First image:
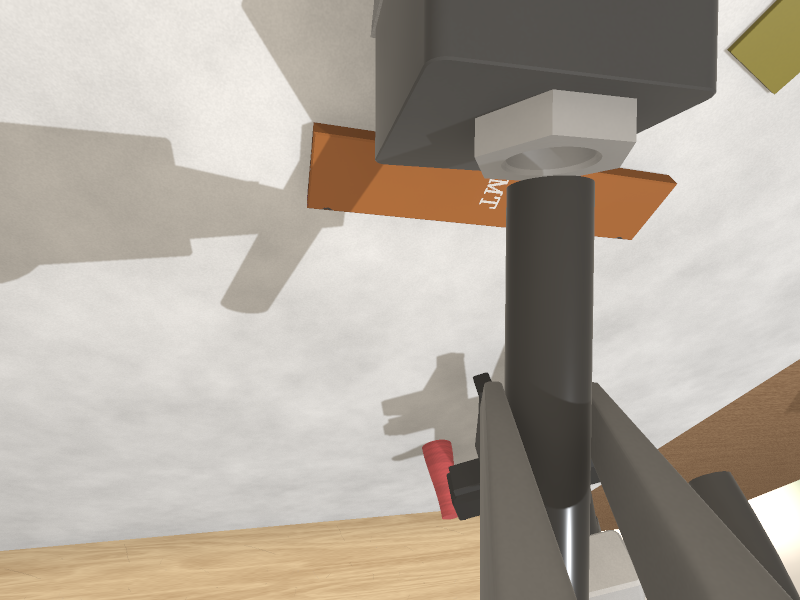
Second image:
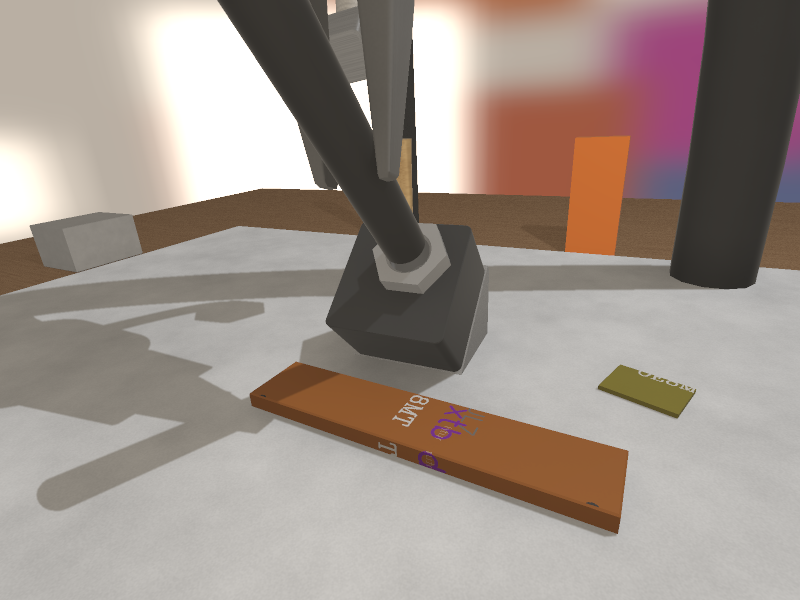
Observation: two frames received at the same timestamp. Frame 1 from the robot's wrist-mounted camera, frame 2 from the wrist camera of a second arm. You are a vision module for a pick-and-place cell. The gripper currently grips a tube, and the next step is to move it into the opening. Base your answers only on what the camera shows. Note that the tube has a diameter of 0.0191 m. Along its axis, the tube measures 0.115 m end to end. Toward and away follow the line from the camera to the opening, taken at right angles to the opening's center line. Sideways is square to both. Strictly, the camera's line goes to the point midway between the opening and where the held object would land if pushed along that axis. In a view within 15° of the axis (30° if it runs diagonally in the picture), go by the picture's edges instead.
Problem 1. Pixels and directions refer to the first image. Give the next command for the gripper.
It's lined up and straight, so slide it straight in.
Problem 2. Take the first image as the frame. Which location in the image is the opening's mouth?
(549, 162)
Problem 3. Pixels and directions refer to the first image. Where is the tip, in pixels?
(549, 186)
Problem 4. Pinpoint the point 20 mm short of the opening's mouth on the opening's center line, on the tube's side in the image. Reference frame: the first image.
(548, 250)
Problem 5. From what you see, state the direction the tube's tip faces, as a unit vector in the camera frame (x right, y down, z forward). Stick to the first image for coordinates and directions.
[0.00, -1.00, -0.02]
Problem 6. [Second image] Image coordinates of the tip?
(404, 245)
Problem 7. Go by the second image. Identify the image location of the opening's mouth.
(408, 251)
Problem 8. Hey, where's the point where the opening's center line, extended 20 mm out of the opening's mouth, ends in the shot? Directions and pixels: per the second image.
(393, 226)
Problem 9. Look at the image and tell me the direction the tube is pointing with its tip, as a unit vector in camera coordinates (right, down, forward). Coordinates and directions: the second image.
[0.32, 0.45, 0.84]
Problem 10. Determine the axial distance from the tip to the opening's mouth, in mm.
5.5 mm
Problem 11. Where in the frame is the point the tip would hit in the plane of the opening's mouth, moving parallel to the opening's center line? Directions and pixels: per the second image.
(408, 251)
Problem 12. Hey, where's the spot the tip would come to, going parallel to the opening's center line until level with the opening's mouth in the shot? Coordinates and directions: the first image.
(549, 162)
